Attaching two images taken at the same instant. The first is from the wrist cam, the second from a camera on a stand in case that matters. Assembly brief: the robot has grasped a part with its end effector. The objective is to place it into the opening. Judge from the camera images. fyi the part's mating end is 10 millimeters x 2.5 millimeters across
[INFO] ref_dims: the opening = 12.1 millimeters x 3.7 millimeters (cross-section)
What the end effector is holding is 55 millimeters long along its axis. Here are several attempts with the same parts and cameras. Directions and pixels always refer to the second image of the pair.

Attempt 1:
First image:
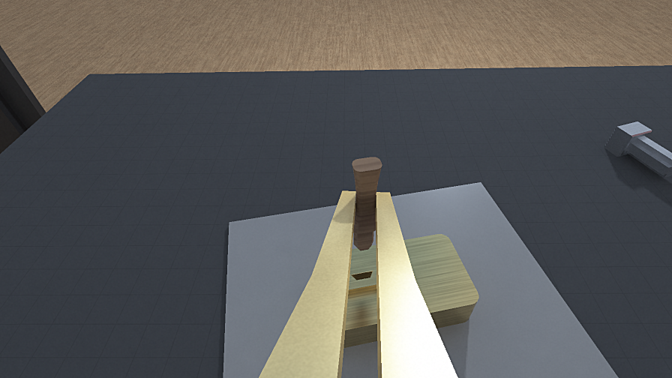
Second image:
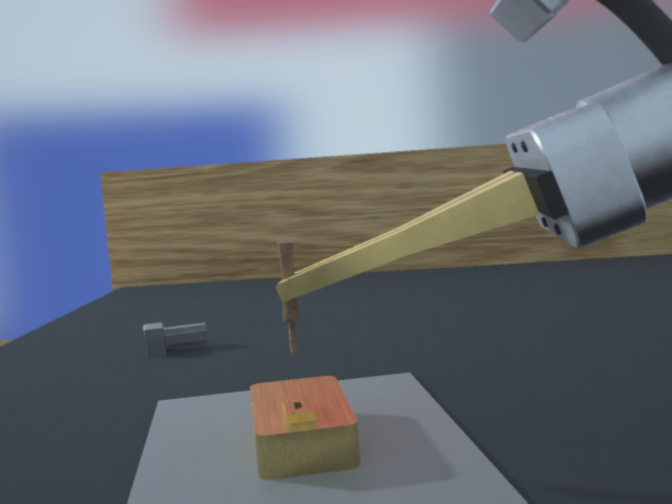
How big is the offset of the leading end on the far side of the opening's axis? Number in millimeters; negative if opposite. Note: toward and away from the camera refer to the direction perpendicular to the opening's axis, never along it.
0.3

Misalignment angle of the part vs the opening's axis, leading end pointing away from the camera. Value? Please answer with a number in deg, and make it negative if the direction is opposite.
0

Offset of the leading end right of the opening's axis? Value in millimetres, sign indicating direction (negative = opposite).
-0.2

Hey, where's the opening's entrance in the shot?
[298, 405]

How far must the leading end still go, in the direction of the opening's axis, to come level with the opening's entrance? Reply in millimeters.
23.9 mm

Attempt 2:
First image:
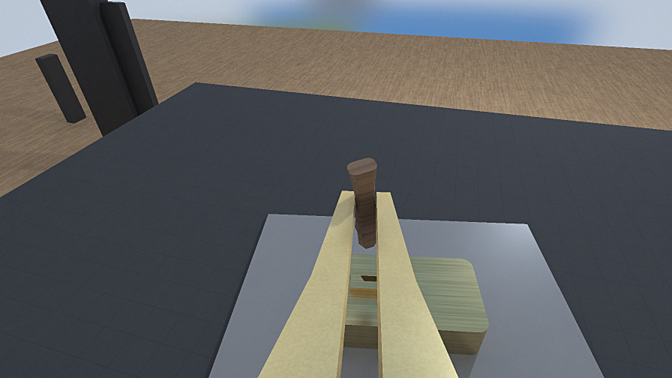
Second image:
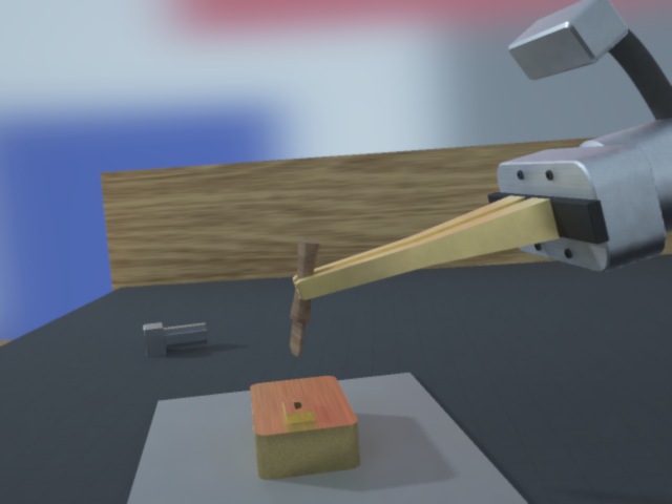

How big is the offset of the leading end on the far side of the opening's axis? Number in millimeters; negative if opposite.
-1.8

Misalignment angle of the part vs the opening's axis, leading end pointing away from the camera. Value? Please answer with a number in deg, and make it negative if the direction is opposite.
4

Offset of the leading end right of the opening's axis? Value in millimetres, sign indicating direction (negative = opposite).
0.7

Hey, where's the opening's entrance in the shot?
[298, 405]

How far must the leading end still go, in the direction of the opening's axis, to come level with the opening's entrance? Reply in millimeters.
25.1 mm

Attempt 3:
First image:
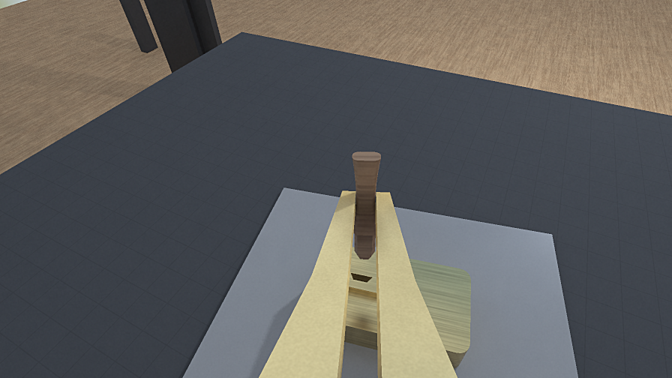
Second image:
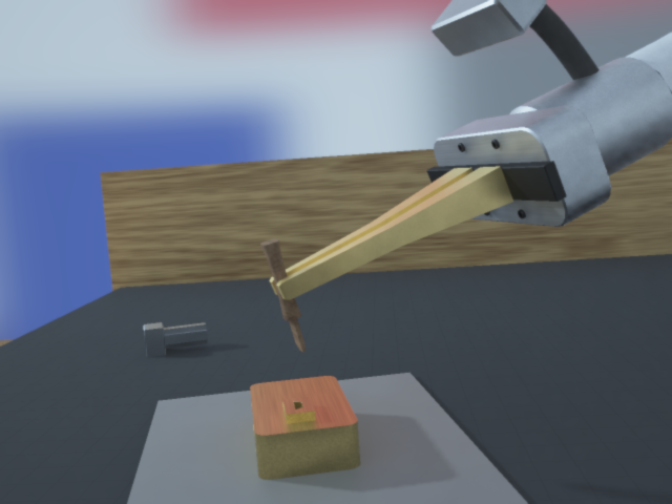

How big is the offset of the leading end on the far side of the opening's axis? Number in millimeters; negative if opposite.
2.8

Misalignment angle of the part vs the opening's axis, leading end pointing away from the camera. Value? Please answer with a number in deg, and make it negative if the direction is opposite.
4

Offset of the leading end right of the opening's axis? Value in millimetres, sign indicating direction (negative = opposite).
4.2

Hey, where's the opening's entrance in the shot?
[298, 405]

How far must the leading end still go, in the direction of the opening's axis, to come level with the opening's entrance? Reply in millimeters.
25.8 mm

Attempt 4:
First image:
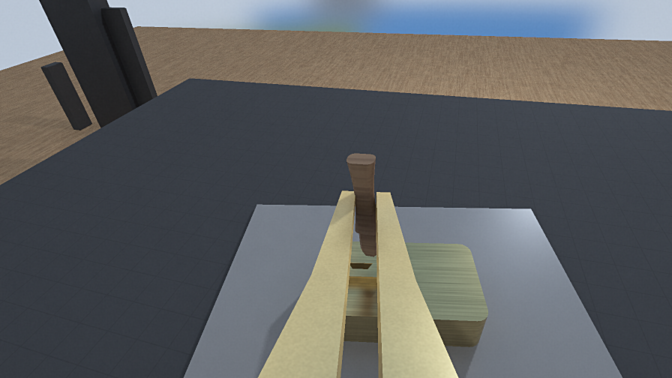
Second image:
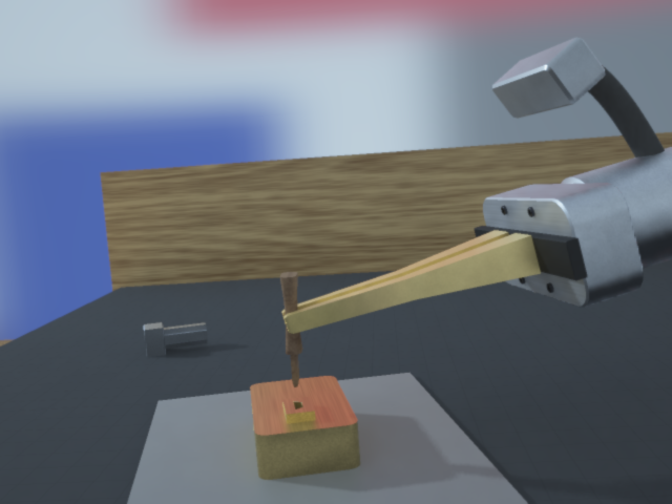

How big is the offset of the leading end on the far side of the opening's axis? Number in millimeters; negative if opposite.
5.0

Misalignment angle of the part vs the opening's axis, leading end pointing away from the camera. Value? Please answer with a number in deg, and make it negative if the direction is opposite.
4

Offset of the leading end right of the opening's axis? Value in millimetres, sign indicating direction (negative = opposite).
-0.1

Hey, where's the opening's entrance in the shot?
[298, 405]

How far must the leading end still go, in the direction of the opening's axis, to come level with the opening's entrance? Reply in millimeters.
8.2 mm

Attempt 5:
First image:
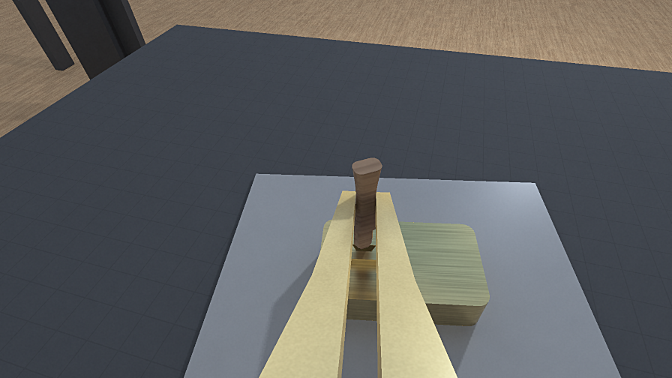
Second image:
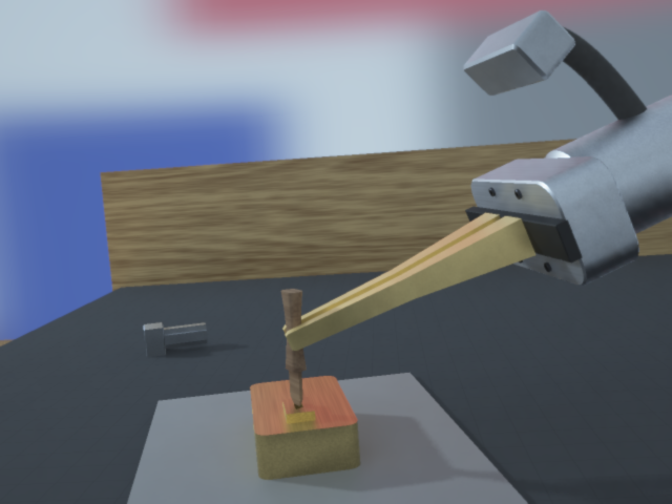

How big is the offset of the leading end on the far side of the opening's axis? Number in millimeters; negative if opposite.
0.0

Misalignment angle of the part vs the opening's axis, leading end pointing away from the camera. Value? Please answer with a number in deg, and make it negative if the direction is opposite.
0

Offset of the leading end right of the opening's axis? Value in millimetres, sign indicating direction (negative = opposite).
-0.2

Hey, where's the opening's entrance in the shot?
[298, 405]

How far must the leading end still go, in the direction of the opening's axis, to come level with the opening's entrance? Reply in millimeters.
0.4 mm

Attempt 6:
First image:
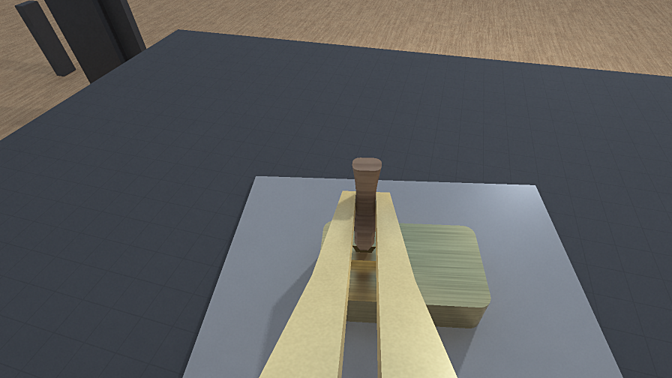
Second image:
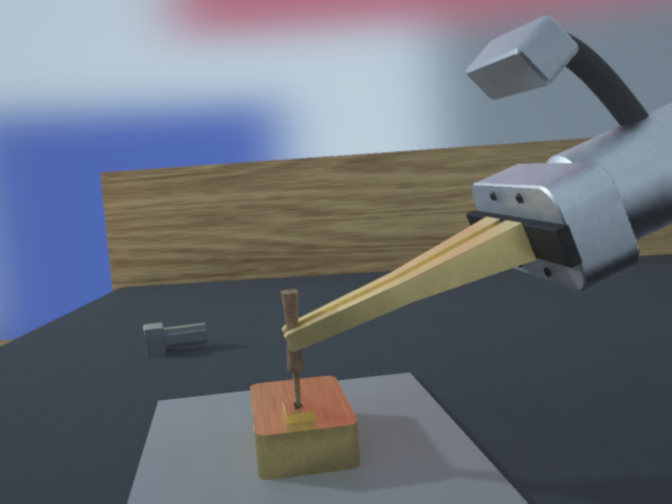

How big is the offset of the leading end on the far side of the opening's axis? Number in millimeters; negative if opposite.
0.0

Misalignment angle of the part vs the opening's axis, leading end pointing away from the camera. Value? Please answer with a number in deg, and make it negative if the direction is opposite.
0

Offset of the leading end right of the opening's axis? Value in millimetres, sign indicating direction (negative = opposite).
0.0

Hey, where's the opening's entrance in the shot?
[298, 405]

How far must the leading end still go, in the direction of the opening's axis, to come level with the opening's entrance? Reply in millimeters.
0.1 mm
